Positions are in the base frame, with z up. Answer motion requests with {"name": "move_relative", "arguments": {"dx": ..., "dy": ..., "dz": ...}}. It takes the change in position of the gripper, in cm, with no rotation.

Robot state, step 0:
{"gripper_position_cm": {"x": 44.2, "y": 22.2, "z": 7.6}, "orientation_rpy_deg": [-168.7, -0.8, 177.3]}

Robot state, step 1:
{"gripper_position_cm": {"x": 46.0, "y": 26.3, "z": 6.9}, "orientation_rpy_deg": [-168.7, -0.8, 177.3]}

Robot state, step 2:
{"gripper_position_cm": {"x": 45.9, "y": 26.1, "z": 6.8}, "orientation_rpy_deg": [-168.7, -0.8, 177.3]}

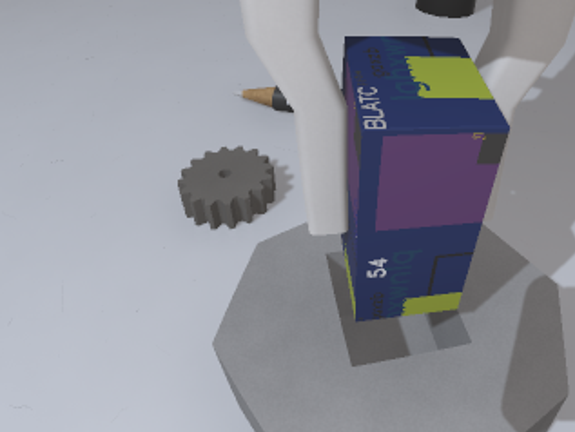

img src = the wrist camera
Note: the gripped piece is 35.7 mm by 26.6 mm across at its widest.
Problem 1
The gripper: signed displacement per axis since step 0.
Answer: {"x": 1.7, "y": 3.9, "z": -0.8}
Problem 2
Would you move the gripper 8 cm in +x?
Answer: {"name": "move_relative", "arguments": {"dx": 8.0, "dy": 0.0, "dz": 0.0}}
